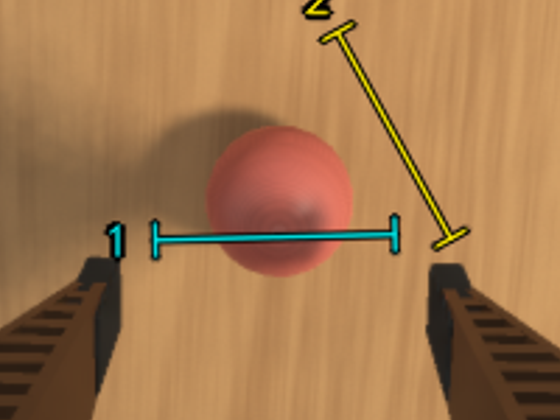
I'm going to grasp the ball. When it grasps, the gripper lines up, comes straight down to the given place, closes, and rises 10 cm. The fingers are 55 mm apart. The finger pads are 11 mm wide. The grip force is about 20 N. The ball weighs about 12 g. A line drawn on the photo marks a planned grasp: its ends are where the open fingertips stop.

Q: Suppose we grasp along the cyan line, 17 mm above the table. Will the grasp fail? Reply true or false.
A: false
